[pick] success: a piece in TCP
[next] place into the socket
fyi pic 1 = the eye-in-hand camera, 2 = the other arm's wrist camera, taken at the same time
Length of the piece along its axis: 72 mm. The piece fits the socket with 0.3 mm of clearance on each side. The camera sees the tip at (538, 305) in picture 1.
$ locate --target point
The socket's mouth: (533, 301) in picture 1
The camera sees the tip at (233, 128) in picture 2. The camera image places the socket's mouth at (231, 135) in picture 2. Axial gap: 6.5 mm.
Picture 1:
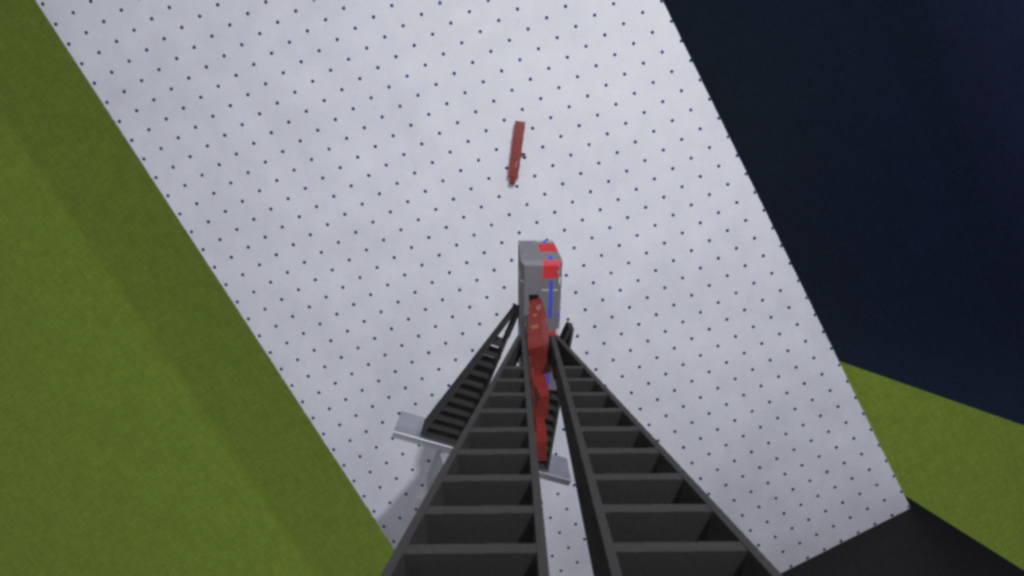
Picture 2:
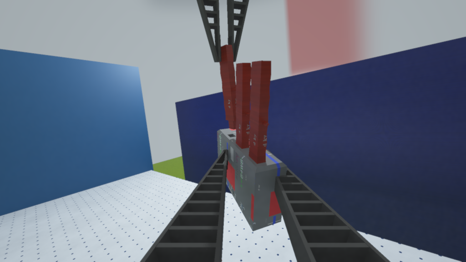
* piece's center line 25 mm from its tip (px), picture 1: (538, 320)
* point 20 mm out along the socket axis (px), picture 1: (536, 315)
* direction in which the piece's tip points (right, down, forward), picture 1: [0.06, -0.26, 0.96]
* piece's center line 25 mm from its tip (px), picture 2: (230, 102)
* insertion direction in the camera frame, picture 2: [0.01, 0.95, 0.32]
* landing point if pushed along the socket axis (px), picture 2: (233, 135)
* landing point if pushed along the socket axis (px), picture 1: (537, 300)
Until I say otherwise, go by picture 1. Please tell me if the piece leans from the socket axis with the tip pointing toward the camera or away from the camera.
away
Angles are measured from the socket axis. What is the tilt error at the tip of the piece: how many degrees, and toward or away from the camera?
6° away from the camera
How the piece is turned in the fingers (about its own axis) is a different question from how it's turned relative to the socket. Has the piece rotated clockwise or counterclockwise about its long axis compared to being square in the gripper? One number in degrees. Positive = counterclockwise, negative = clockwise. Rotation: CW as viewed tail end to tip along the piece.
+17
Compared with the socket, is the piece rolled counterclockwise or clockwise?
counterclockwise
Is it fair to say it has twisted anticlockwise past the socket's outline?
Yes
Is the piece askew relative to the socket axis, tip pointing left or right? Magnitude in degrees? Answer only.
right, 3°
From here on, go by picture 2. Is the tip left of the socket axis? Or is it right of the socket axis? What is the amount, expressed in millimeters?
right, 1.9 mm
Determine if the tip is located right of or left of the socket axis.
right
